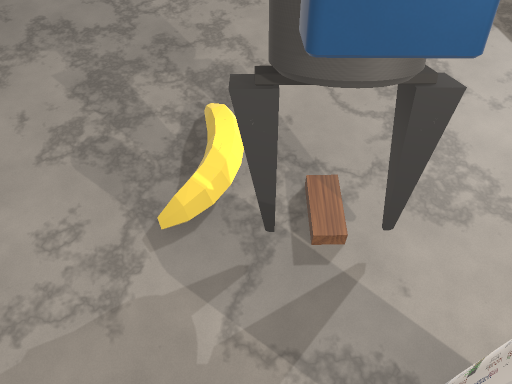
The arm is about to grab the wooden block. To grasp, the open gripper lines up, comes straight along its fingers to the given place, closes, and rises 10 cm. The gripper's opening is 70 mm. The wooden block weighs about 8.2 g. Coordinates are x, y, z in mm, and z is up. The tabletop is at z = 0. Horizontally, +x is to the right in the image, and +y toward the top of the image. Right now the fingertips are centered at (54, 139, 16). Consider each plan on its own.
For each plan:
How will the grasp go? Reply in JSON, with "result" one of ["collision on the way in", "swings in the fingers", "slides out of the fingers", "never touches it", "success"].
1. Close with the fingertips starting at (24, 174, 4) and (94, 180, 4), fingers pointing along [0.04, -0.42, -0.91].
{"result": "success"}
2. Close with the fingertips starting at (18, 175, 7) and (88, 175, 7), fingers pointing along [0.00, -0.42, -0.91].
{"result": "success"}
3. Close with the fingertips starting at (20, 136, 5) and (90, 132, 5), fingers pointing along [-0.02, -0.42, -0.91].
{"result": "success"}
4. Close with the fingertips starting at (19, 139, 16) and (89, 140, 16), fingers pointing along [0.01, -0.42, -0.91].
{"result": "never touches it"}
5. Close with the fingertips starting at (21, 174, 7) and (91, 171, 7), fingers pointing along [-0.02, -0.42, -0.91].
{"result": "success"}
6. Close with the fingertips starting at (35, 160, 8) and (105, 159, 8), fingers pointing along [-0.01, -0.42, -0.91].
{"result": "success"}
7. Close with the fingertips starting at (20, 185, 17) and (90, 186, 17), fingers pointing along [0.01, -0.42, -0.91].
{"result": "never touches it"}
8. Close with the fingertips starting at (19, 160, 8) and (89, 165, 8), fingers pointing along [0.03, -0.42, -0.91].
{"result": "success"}
